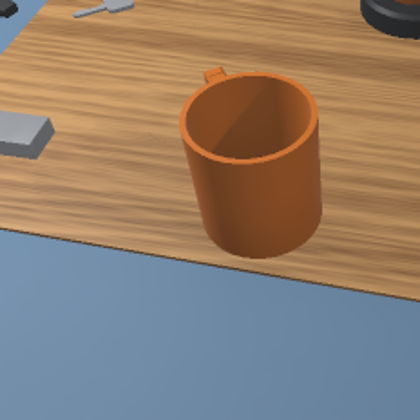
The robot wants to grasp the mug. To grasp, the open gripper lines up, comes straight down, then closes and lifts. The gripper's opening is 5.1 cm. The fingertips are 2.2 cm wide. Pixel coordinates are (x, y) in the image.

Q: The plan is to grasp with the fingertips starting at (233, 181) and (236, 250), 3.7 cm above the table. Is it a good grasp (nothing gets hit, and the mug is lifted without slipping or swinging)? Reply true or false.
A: true
